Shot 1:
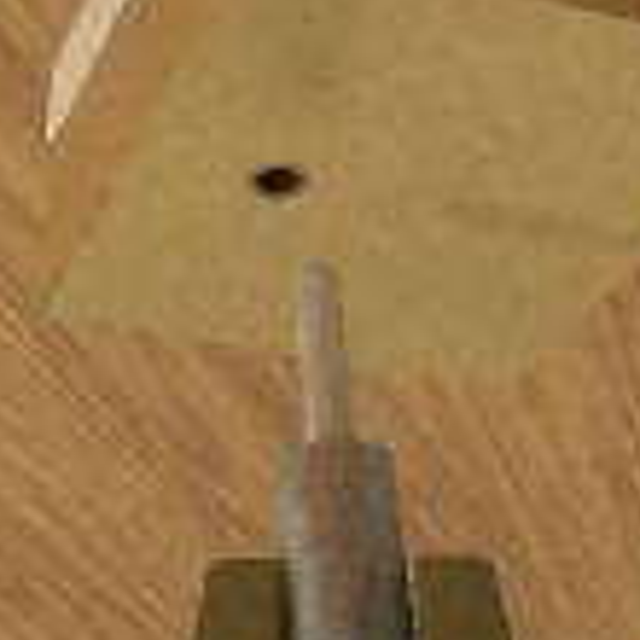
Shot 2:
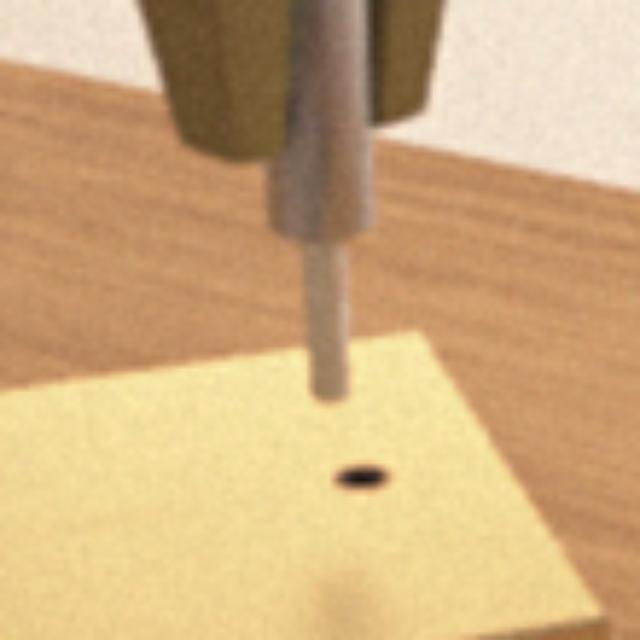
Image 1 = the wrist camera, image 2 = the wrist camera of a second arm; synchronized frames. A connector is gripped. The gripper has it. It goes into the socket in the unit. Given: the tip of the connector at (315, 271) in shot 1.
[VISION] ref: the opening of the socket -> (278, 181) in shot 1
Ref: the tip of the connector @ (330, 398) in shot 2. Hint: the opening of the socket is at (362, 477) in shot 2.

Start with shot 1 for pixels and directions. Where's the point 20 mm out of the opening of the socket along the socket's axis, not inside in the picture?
(284, 387)
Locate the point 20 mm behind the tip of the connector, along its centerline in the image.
(335, 493)
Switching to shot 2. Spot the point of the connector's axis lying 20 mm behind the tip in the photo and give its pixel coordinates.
(319, 198)
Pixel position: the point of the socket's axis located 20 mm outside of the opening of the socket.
(352, 282)
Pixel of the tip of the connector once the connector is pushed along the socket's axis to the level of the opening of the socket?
(336, 487)
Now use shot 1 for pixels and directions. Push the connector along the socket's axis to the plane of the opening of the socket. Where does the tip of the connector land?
(311, 180)
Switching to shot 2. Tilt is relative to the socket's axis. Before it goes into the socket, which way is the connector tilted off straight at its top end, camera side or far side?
Camera side
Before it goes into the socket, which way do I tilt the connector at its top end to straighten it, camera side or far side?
Far side
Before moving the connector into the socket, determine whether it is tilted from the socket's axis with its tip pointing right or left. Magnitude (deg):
0°
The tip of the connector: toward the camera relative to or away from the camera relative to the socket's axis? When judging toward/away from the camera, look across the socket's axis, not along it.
toward
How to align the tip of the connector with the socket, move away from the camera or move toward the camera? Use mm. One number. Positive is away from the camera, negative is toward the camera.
1.6
